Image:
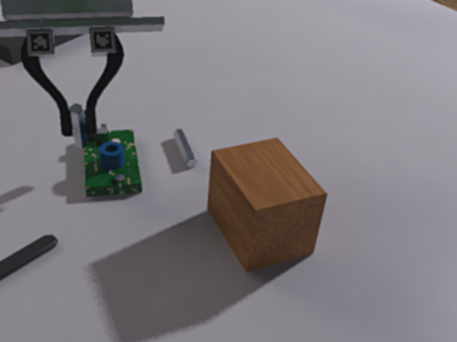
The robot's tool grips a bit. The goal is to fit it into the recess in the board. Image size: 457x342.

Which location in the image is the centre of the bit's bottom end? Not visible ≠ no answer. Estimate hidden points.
(81, 143)
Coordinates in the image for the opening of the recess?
(111, 148)
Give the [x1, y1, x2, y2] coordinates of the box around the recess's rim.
[105, 144, 118, 152]
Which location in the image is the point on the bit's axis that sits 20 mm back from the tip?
(79, 127)
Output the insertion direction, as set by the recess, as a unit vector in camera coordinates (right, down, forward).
[-0.06, 0.79, 0.62]
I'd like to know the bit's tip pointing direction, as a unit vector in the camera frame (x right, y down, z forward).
[-0.11, 0.51, 0.85]
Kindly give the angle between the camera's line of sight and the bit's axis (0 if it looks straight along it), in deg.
34 degrees
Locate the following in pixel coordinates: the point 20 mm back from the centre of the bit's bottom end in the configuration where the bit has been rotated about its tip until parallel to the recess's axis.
(79, 120)
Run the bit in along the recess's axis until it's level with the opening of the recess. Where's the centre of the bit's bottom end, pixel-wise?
(81, 146)
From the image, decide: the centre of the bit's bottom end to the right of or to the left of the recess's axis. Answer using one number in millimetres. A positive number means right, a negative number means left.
-21
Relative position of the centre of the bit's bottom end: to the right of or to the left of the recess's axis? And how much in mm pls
left, 21 mm
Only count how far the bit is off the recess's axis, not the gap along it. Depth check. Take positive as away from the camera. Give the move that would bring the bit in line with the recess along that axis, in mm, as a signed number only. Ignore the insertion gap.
-5
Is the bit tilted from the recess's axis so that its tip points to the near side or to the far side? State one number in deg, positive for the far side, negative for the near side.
21
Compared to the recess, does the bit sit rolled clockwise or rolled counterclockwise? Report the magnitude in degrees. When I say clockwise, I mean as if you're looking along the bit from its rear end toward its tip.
Unclear from this view: somewhere between 1 degree clockwise and 31 degrees counterclockwise. I'd look again from closer, or from another side.
